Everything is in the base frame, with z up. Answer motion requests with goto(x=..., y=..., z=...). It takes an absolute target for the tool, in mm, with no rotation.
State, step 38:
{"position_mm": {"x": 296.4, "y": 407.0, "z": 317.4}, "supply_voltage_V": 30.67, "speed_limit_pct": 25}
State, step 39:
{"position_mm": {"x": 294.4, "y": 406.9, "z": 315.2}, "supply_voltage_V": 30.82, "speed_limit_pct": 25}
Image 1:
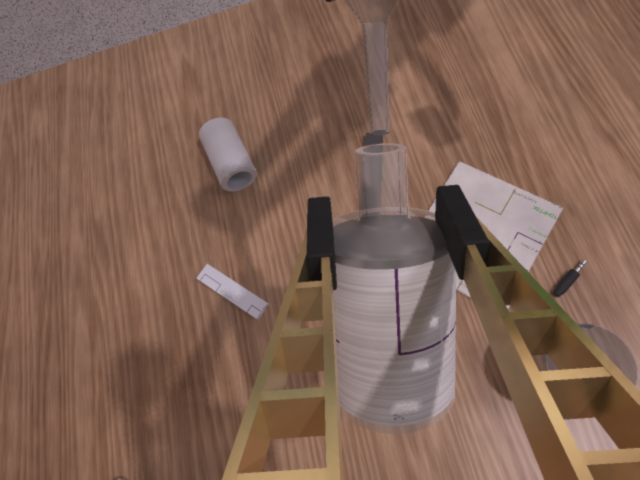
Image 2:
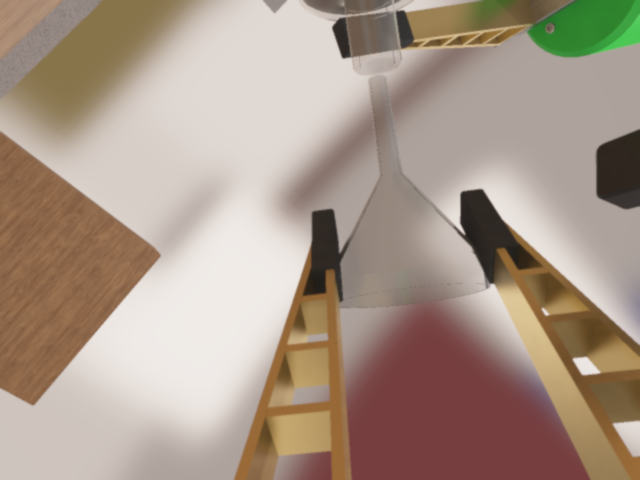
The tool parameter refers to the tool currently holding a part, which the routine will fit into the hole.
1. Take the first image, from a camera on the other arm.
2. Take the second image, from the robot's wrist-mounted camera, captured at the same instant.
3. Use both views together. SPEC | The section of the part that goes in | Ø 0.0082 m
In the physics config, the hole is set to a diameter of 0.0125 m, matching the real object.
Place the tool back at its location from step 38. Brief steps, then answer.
Now at {"x": 294.4, "y": 406.9, "z": 315.2}
Move by {"x": 2.0, "y": 0.1, "z": 2.2}
x: 294.4 + 2.0 = 296.4
y: 406.9 + 0.1 = 407.0
z: 315.2 + 2.2 = 317.4
Answer: goto(x=296.4, y=407.0, z=317.4)

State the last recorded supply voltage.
30.82 V
